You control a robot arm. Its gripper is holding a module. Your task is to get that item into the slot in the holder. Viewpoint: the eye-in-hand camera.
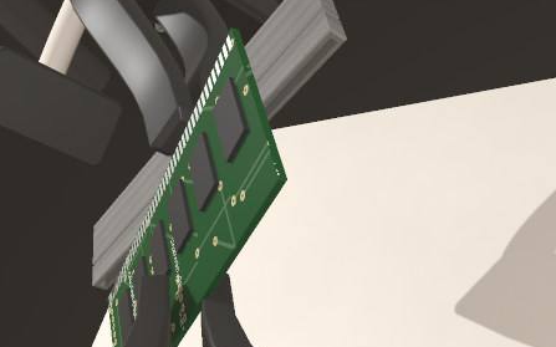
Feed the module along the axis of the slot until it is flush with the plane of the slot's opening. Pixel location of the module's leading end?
[159, 186]
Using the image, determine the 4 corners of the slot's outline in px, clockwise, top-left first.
[323, 45], [330, 49], [108, 283], [102, 281]
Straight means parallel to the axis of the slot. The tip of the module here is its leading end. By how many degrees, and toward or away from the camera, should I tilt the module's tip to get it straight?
4 degrees, away from the camera.
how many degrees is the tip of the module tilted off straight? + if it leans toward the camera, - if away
+4°
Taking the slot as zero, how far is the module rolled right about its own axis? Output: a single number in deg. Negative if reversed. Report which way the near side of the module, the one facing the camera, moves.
-15
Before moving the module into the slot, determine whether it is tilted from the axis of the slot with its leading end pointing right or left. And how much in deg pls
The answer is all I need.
5 degrees left
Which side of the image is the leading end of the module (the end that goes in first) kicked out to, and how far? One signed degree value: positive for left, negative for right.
5°
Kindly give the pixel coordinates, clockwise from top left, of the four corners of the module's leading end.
[226, 37], [233, 39], [114, 293], [109, 293]
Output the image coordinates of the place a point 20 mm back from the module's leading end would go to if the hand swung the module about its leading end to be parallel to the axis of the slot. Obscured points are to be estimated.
[163, 255]
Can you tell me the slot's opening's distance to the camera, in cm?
16.6 cm
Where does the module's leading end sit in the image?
[159, 191]
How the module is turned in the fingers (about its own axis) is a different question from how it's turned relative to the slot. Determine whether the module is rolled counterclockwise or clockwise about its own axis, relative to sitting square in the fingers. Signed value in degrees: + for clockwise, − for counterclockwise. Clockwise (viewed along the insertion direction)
21
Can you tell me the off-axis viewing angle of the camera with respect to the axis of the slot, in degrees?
45
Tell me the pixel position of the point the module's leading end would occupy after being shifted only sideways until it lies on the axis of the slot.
[198, 189]
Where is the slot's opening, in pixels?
[197, 184]
